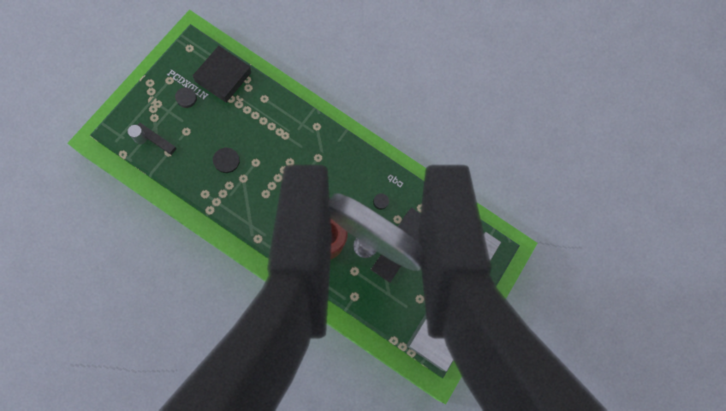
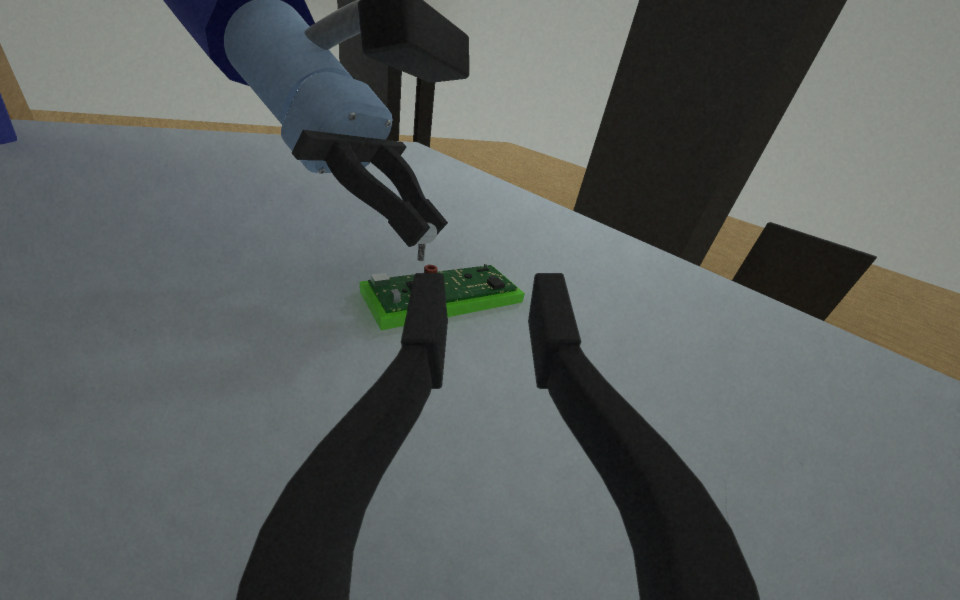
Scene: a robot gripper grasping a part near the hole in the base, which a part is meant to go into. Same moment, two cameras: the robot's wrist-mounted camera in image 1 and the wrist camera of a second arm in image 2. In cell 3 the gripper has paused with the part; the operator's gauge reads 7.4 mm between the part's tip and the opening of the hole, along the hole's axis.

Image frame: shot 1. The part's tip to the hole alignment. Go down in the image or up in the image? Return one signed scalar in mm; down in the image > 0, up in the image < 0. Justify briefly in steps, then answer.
Leading end at (365, 246), hole at (326, 233)
Gap along the axis ≈ 7.4 mm
Pushed straight in, it lands at (361, 251)
Its miss has a component of 18.0 px down in the image
Scale that way ≈ 4.38 px/mm
Offset = 18.0 / 4.38 = 4.1 mm
Answer: -4.1
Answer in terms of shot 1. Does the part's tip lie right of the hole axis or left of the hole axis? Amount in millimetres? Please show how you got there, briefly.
Leading end at (365, 246), hole at (326, 233)
Gap along the axis ≈ 7.4 mm
Pushed straight in, it lands at (361, 251)
Its miss has a component of 35.1 px right
Scale that way ≈ 4.42 px/mm
Offset = 35.1 / 4.42 = 7.9 mm
Answer: 7.9 mm right
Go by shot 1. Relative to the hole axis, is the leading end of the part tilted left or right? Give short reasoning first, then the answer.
Leading end at (365, 246)
20 mm back along its center line: (375, 232)
If it were straight, that would be at (378, 228)
The difference has a component of 3.3 px left
At about 5.67 px/mm, that's 3.3 / 5.67 = 0.6 mm
Its top leans asin(0.6 / 20) = 2° that way, so its leading end points right
Answer: Right
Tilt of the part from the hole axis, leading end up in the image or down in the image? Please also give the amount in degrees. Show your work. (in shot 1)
Leading end at (365, 246)
20 mm back along its center line: (375, 232)
If it were straight, that would be at (378, 228)
The difference has a component of 4.5 px down in the image
At about 5.63 px/mm, that's 4.5 / 5.63 = 0.8 mm
Its top leans asin(0.8 / 20) = 2° that way, so its leading end points up in the image
Answer: 2° up
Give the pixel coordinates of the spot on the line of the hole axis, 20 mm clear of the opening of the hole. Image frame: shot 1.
(331, 213)
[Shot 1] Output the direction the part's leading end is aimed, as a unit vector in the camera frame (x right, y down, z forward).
[-0.09, 0.20, 0.98]
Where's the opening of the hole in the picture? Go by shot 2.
(431, 267)
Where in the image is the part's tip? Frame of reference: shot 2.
(420, 260)
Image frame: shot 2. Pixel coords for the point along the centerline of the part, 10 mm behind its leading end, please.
(421, 246)
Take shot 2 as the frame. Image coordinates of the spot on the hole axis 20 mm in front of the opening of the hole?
(433, 241)
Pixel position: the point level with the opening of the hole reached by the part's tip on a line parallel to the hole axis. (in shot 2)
(420, 269)
